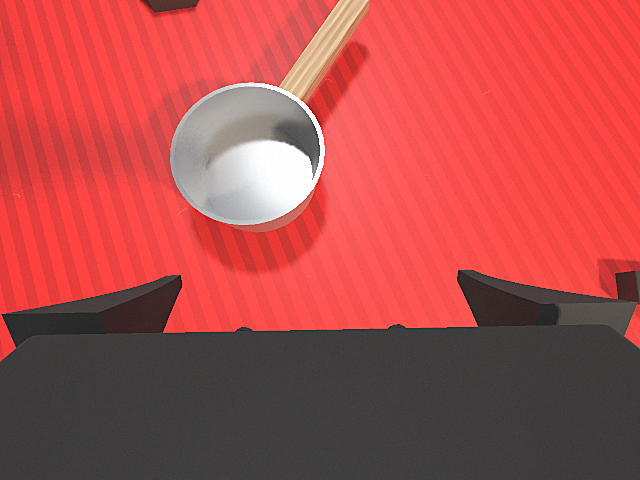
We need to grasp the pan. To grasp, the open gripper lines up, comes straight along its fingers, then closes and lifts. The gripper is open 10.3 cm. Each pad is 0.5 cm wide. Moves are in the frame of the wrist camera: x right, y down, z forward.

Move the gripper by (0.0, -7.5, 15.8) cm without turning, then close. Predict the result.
It swings in the fingers, since they grip too far from its center of mass.

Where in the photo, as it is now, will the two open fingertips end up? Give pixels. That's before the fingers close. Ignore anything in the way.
(258, 167) and (381, 165)

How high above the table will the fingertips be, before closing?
3.5 cm
